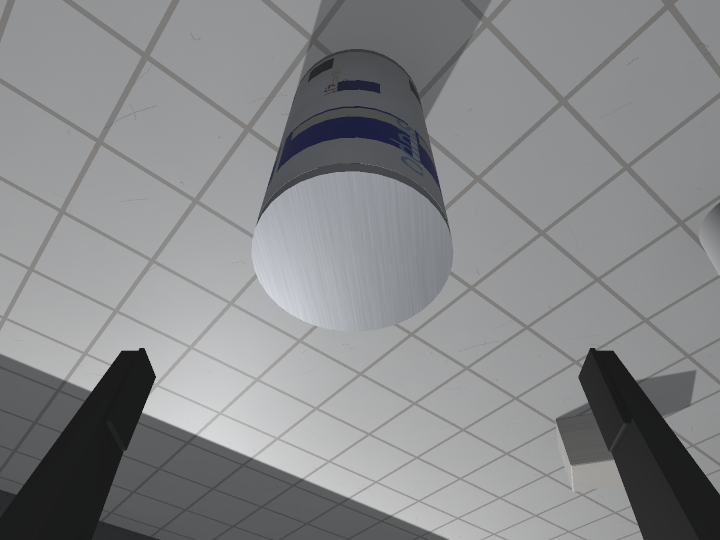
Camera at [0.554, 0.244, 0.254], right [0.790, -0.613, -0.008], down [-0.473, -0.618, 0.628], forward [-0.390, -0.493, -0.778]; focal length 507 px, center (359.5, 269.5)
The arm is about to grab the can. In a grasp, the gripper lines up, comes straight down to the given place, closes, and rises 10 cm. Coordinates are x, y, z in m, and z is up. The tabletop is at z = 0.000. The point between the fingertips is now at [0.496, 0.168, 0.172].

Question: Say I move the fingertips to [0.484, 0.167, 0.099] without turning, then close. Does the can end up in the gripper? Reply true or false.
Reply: true

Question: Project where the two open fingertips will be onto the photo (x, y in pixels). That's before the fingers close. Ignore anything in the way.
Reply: [196, 224] and [484, 223]

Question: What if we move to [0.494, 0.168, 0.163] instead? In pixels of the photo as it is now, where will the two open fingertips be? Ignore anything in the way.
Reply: [157, 338] and [563, 338]

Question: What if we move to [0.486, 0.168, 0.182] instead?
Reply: [110, 410] and [555, 411]
